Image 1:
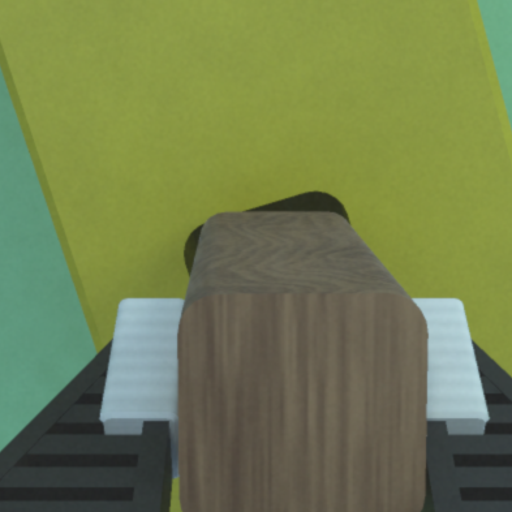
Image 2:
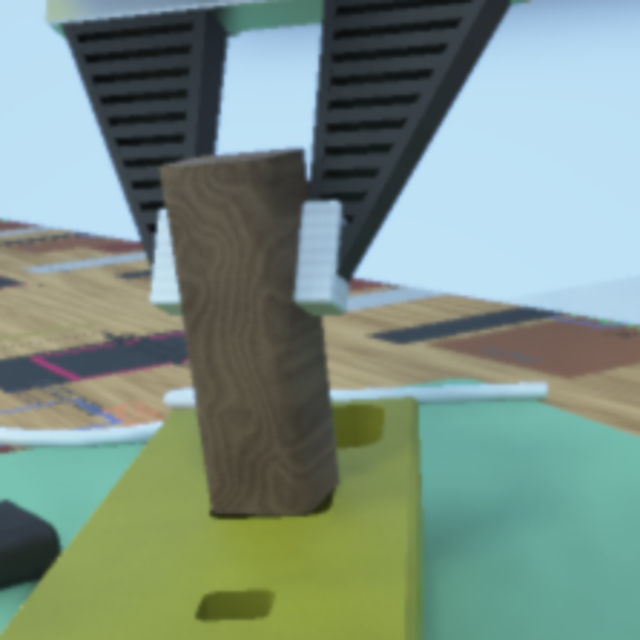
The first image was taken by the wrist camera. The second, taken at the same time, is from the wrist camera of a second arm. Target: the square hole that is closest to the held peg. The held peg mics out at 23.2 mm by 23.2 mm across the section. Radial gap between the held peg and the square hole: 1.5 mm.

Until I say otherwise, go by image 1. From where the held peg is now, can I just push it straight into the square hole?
No. Turn the held peg 17 degrees counterclockwise, as seen from its back end. Then slide it straight in.
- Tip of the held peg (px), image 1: [276, 286]
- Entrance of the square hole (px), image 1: [280, 287]
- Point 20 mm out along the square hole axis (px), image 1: [283, 317]
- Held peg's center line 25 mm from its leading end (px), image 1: [283, 319]
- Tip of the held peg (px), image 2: [276, 495]
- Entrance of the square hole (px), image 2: [273, 498]
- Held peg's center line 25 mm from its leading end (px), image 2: [261, 382]
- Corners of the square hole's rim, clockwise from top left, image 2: [223, 483], [337, 477], [329, 515], [204, 520]
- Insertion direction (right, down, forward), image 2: [0.07, 0.92, 0.39]
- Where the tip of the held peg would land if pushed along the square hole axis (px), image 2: [276, 498]
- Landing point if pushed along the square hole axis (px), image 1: [276, 285]
